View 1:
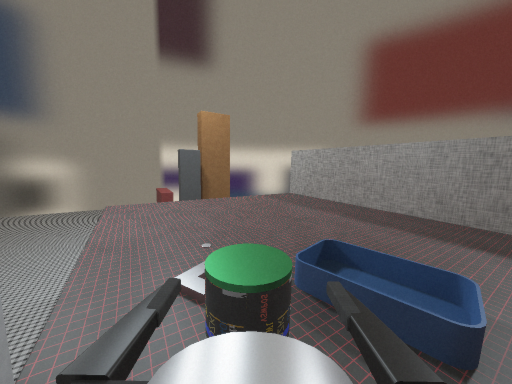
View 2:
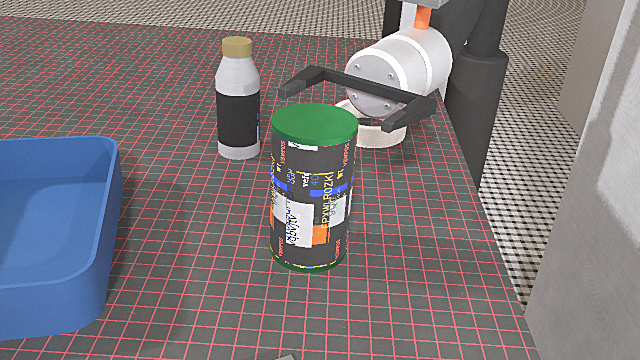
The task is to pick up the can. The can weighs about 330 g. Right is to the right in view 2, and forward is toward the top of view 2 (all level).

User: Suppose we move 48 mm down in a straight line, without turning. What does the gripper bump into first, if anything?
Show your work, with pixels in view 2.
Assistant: Path of the gripper's tip: (331, 109) to (327, 161)
Height above the table: 119 mm to 72 mm
Nothing is in the way.
Answer: Nothing
